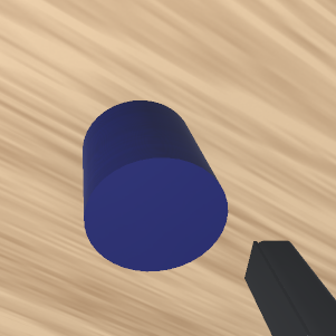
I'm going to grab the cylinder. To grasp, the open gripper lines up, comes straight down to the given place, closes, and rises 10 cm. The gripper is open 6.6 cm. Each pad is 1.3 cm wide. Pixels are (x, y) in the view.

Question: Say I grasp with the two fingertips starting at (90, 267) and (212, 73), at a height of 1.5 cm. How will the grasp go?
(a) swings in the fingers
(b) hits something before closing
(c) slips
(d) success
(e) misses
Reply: d
